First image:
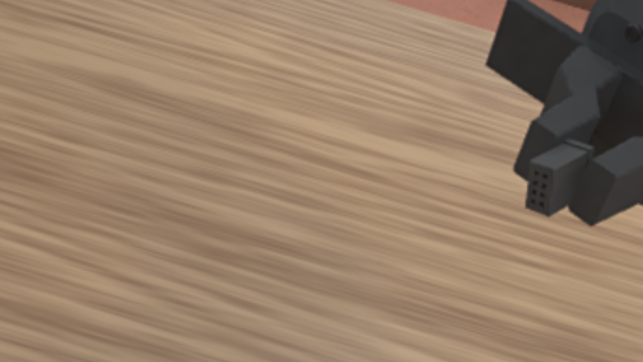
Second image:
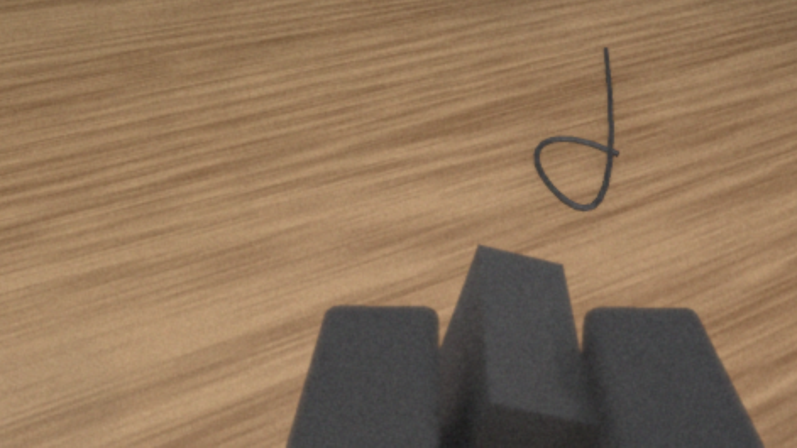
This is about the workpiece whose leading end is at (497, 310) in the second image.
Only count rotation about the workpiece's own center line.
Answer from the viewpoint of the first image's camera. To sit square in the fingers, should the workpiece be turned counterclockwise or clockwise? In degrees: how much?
16° clockwise

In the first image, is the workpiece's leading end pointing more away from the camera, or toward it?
Toward
